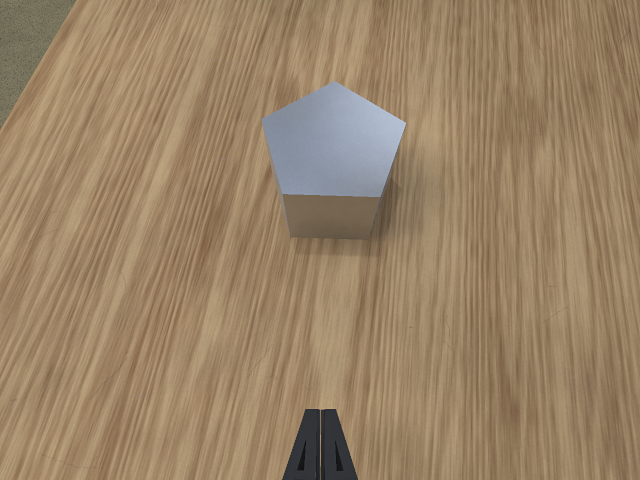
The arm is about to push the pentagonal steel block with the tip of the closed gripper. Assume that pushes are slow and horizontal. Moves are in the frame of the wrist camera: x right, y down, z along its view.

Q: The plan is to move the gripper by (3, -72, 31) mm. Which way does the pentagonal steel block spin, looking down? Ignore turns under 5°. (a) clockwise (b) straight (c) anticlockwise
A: b

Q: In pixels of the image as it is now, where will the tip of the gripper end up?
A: (328, 188)

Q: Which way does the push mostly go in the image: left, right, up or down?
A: up

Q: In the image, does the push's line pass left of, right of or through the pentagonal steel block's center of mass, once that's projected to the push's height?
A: Through it

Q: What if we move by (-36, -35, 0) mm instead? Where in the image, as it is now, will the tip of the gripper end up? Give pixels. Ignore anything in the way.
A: (198, 299)
